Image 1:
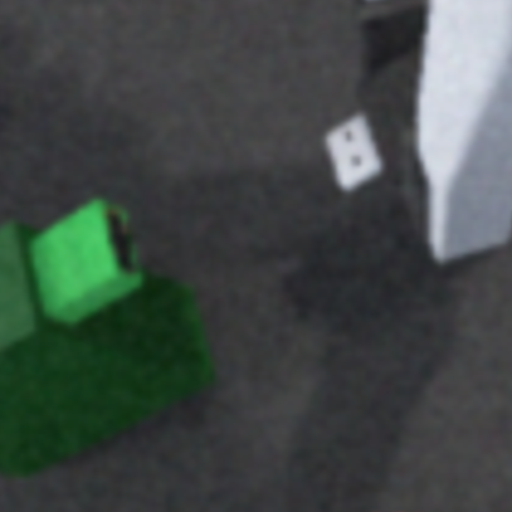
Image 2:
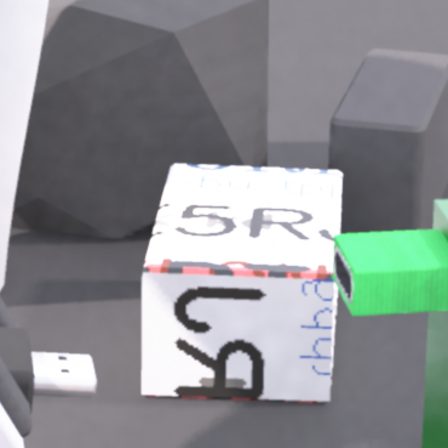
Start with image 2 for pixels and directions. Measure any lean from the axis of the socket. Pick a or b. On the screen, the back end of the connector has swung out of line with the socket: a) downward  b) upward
b

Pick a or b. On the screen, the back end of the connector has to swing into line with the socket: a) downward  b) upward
a

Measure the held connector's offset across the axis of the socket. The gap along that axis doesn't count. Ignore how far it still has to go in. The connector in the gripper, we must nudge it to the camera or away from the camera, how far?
To the camera, 4 mm.

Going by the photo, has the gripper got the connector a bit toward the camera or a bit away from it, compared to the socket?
A bit away from the camera, 4 mm.

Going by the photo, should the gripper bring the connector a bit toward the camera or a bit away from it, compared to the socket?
A bit toward the camera, 4 mm.

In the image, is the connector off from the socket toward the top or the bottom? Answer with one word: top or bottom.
bottom
